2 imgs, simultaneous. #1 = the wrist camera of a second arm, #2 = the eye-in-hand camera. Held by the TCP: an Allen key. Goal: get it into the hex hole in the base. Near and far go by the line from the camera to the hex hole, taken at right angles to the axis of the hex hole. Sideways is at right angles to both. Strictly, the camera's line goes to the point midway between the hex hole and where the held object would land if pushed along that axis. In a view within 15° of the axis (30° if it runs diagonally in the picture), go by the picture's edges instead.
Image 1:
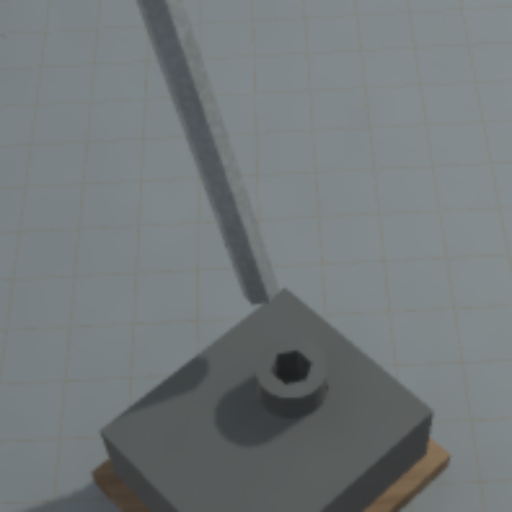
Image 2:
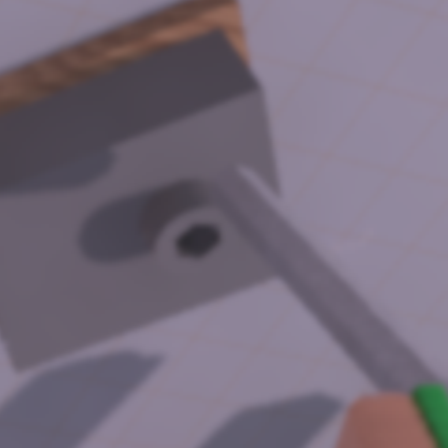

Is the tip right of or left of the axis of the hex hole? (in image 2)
right
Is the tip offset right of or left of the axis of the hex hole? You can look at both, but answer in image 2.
right
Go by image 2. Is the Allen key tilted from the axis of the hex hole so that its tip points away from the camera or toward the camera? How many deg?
away, 19°
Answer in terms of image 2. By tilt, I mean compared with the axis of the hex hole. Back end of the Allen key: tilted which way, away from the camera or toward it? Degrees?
Toward the camera, 19°
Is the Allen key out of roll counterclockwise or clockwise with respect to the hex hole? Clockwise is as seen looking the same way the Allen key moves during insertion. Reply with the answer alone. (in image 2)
clockwise
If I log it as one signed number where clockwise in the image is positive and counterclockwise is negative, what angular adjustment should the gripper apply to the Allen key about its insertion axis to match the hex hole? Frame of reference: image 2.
-14°
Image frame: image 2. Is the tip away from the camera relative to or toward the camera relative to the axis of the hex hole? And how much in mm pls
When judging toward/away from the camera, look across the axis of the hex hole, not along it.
toward, 9.7 mm
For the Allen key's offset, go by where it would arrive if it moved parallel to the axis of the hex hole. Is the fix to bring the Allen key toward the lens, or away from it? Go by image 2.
Away from the lens, 9.7 mm.
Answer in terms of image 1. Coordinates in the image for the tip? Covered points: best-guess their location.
[262, 294]
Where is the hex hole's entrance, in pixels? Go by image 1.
[291, 367]
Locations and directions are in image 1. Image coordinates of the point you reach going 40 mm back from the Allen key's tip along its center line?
[179, 58]
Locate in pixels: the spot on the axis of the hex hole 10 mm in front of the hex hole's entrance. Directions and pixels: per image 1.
[289, 328]
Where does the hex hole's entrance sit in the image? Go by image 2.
[197, 241]
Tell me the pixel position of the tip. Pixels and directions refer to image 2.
[230, 184]
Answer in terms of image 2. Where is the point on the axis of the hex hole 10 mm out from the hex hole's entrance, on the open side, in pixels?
[227, 292]
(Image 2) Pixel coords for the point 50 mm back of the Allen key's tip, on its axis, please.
[400, 366]
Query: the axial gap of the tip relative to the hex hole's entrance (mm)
3.7 mm
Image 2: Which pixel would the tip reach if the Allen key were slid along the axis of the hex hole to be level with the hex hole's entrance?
[219, 166]
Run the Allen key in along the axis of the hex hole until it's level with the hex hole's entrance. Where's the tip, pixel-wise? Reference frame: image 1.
[263, 308]
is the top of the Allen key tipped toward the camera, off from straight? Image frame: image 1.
no
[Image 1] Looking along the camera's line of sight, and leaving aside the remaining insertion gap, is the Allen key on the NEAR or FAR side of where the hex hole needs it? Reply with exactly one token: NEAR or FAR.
FAR
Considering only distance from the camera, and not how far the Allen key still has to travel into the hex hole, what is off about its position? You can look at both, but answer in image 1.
It is too far from the camera
